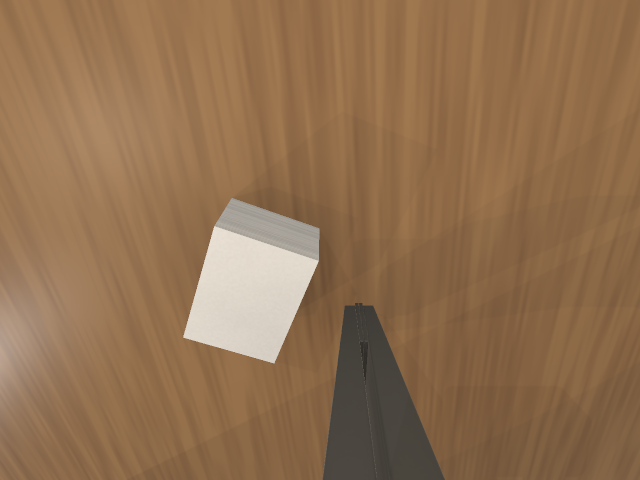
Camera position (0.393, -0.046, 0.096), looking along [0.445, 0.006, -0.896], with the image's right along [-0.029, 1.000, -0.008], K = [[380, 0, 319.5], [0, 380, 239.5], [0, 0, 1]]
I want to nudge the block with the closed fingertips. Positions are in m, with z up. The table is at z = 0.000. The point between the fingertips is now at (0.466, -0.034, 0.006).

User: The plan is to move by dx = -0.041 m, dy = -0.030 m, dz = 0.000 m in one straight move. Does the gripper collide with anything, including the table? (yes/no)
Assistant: yes
